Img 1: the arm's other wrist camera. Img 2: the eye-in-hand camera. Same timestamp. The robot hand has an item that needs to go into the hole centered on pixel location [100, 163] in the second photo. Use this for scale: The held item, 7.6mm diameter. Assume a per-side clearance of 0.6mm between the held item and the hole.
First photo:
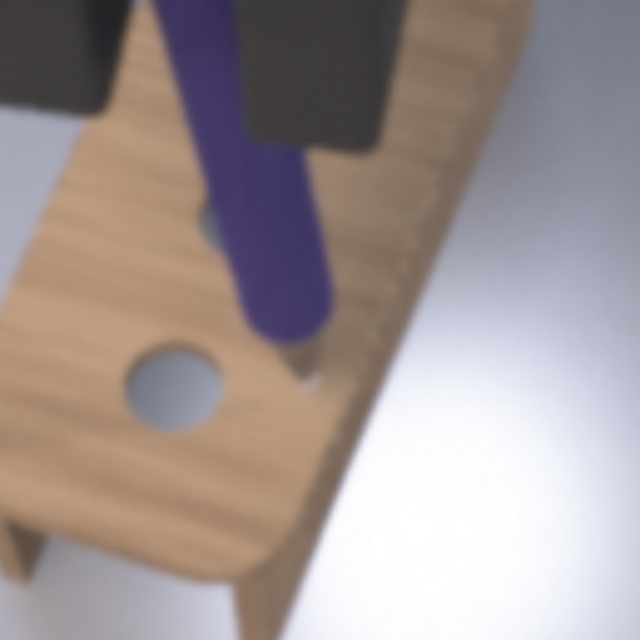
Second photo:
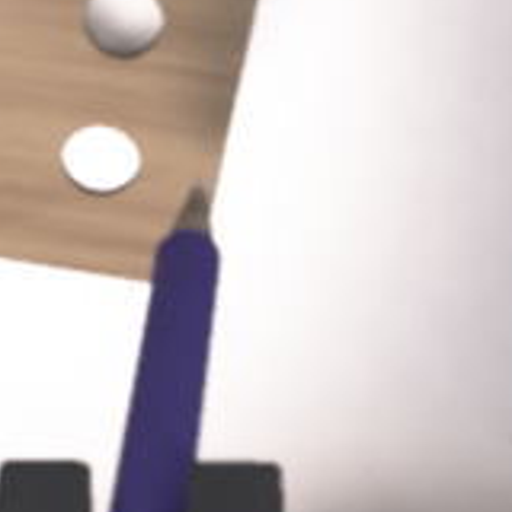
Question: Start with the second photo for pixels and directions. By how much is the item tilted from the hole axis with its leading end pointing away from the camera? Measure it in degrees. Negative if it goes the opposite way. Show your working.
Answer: Leading end at [201, 175]
50 mm back along its center line: [160, 441]
If it were straight, that would be at [197, 418]
The difference has a component of 26.3 px further from the camera
At about 8.48 px/mm, that's 26.3 / 8.48 = 3.1 mm
Its tail end leans asin(3.1 / 50) = 4° that way, so its leading end points nearer to the camera
Answer: -4
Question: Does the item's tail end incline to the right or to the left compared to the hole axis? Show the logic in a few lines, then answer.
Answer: Leading end at [201, 175]
50 mm back along its center line: [160, 441]
If it were straight, that would be at [197, 418]
The difference has a component of 34.9 px to the left
At about 10.48 px/mm, that's 34.9 / 10.48 = 3.3 mm
Its tail end leans asin(3.3 / 50) = 4° that way, so its leading end points to the right
Answer: Left
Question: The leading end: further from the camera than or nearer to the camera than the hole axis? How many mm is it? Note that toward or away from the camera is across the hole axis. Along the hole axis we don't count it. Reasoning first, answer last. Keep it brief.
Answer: The second photo: leading end at [201, 175], hole at [100, 163]
The first photo: leading end at [310, 389], hole at [173, 385]
Let g be the gap along the axis, d the offset away from the second photo's camera, and s the offset to the right in the second photo
s ≈ 12.2 mm
In the second photo it looks -0.2 mm out along the axis: 0.45 g + 0.89 d - 0.06 s = -0.2
In the first photo it looks -2.3 mm out along the axis: 0.44 g - 0.82 d - 0.37 s = -2.3
Solving: g = 3.2 mm, d = -1.0 mm
Answer: Nearer, 1.0 mm
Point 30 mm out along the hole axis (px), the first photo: [146, 212]
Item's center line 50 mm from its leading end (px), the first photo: [236, 93]
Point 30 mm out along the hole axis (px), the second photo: [84, 291]
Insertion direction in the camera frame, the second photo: [0.02, -0.64, 0.77]
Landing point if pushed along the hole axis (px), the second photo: [201, 163]
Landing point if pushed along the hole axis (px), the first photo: [310, 406]
